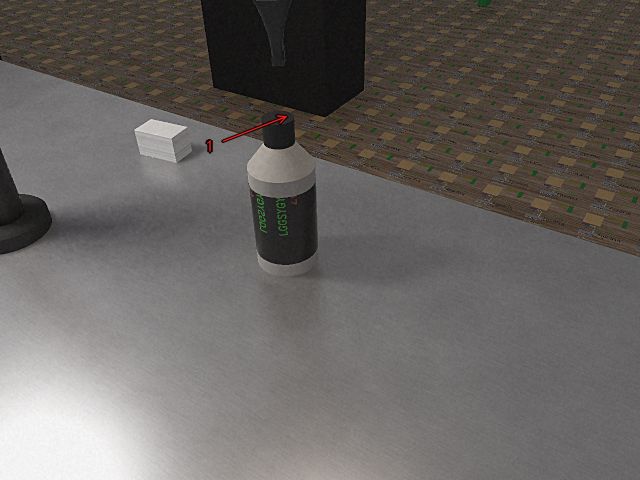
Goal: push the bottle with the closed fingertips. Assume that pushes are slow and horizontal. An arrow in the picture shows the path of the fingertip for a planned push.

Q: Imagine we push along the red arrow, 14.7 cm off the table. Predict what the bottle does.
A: It starts to tip over.
